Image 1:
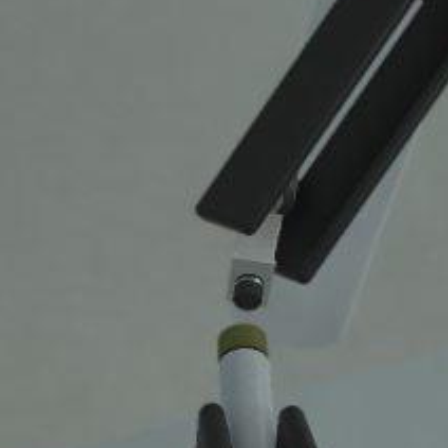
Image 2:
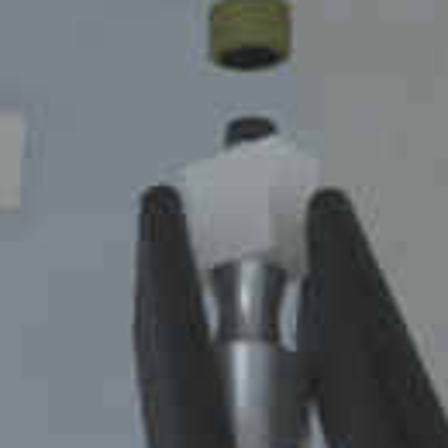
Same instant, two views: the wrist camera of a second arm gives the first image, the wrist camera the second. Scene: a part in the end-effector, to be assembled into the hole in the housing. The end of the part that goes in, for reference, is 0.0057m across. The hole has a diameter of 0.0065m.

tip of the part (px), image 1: (247, 301)
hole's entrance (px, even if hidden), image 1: (242, 339)
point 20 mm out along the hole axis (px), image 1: (237, 266)
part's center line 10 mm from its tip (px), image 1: (252, 263)
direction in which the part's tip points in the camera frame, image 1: [-0.19, 0.84, -0.51]
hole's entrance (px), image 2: (250, 57)
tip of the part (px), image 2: (251, 128)
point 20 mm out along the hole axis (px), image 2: (253, 227)
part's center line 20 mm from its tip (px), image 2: (248, 292)
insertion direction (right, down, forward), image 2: [0.03, -0.97, 0.25]
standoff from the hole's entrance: 9.0 mm
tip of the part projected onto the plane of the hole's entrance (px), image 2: (250, 52)
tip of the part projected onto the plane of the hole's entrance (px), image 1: (249, 335)
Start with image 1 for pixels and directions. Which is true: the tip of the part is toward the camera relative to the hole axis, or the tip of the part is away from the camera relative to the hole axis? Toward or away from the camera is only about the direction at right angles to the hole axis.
toward
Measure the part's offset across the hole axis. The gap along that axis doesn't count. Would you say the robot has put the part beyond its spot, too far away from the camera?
No
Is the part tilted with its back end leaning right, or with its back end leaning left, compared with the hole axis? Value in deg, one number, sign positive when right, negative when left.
10
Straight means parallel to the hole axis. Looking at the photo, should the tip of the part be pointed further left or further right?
It should be pointed further right.
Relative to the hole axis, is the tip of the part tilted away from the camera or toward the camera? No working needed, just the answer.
away
